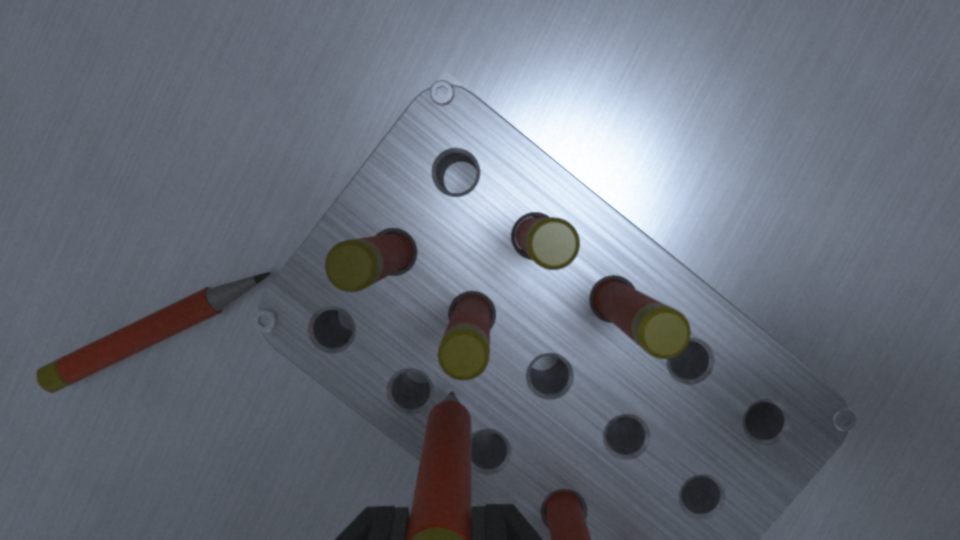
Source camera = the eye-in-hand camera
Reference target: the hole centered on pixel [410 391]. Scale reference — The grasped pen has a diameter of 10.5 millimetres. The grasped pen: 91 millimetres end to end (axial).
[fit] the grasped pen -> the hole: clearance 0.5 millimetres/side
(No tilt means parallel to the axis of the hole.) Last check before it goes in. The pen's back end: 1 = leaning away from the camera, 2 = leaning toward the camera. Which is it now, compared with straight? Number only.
1
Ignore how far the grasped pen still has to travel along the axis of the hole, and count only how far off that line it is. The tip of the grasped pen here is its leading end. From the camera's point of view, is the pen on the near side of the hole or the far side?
The near side.
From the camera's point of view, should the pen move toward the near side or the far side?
Toward the far side.
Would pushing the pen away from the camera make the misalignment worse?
No
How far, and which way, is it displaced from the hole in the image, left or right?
11.2 mm right
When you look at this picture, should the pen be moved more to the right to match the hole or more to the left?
left
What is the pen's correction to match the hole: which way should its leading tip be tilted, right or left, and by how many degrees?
Right, 2.6 degrees
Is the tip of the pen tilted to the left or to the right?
The tip is tilted to the left.
